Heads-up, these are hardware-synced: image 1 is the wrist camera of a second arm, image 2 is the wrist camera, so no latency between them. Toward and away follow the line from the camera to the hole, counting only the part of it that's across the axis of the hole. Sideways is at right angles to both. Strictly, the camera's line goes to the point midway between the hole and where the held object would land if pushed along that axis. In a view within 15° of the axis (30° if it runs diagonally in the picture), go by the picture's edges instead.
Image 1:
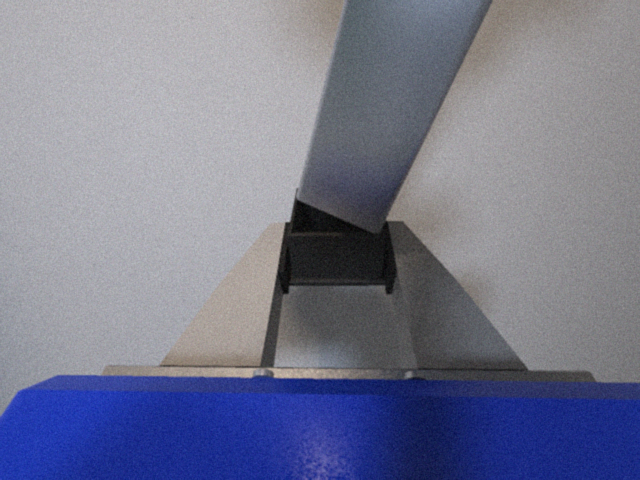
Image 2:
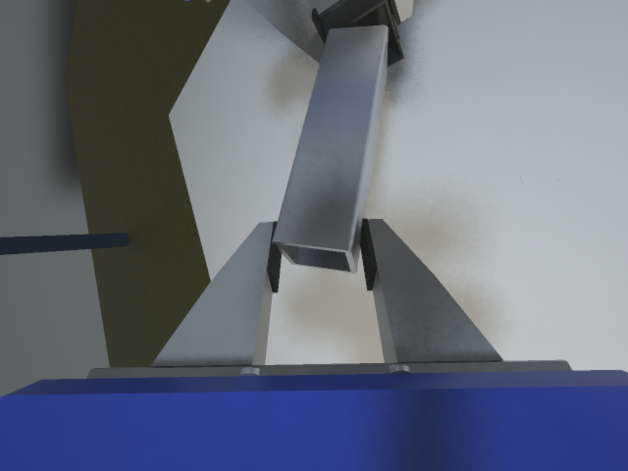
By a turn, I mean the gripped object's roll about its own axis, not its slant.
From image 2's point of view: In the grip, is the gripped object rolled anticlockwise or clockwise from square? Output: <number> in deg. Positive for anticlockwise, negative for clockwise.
9.8

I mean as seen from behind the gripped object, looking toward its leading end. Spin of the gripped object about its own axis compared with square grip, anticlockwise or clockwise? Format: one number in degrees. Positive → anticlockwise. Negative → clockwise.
9.8

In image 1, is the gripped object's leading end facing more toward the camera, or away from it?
away

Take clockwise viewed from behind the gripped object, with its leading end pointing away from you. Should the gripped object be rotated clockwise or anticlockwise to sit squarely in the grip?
clockwise
